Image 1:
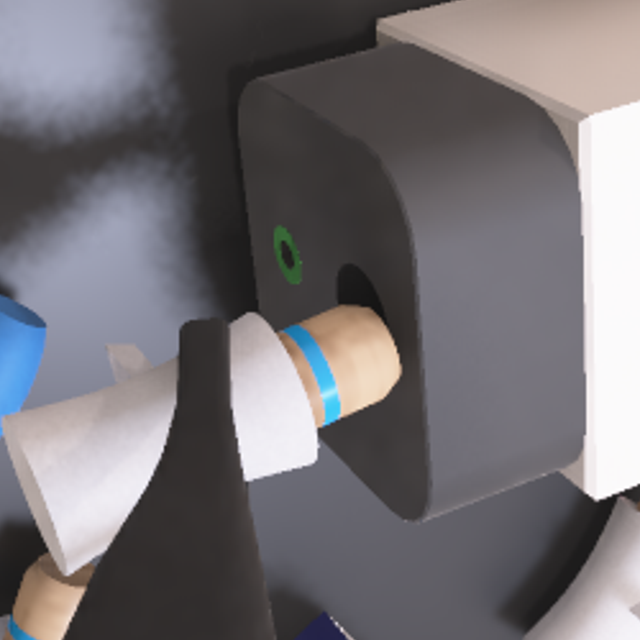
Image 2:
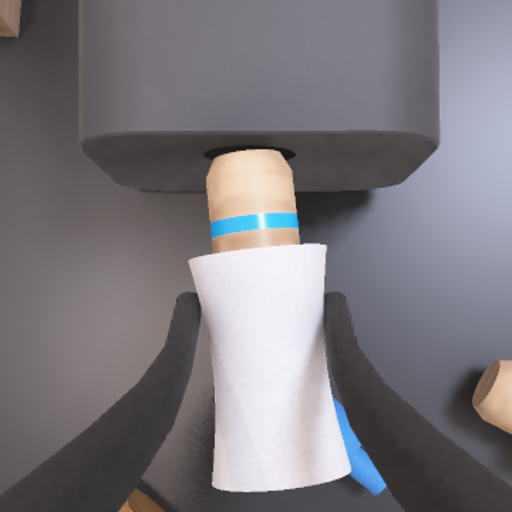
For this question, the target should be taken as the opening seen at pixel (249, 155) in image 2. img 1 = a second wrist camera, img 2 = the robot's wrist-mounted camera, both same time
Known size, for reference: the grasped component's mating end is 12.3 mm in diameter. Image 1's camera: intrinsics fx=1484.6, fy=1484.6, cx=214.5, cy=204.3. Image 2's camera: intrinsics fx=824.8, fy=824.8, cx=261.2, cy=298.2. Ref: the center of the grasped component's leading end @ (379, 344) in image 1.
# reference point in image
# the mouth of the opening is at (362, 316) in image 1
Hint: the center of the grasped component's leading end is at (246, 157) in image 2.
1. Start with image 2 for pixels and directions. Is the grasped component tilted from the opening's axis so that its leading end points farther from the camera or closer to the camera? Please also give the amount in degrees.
0°
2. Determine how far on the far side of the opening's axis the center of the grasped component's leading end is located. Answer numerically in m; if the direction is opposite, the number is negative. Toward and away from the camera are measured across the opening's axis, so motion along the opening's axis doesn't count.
-0.008
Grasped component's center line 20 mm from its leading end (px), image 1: (232, 408)
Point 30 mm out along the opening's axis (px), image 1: (141, 387)
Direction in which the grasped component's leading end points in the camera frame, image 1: [0.89, -0.35, 0.28]
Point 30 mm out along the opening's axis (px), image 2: (250, 354)
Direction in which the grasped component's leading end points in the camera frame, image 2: [-0.11, -0.99, 0.03]
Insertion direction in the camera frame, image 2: [0.00, -1.00, 0.03]
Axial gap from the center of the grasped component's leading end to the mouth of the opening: 0.002 m
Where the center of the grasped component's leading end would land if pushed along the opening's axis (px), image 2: (246, 144)
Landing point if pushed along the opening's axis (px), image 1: (393, 339)
